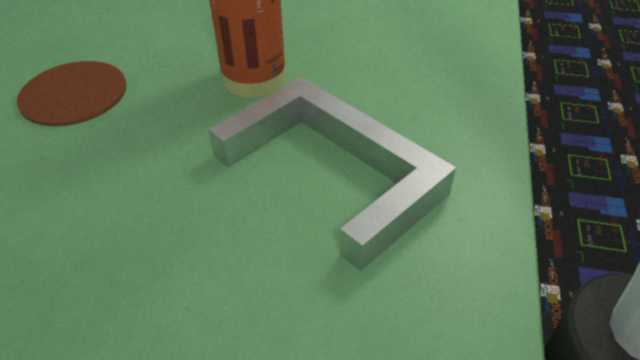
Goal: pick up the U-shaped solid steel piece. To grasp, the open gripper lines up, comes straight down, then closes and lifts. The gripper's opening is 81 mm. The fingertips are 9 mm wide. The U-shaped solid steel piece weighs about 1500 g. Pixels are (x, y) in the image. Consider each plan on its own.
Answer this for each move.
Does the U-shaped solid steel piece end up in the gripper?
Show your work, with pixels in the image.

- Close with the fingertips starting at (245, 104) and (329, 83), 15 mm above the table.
Way in: clear.
The fingers overlap it by 14 mm from their tips.
They meet a corner or a slope.
That's too steep for friction to hold.
Answer: No.

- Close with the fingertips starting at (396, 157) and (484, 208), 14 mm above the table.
Way in: a finger hits the U-shaped solid steel piece at (400, 139).
Answer: No.
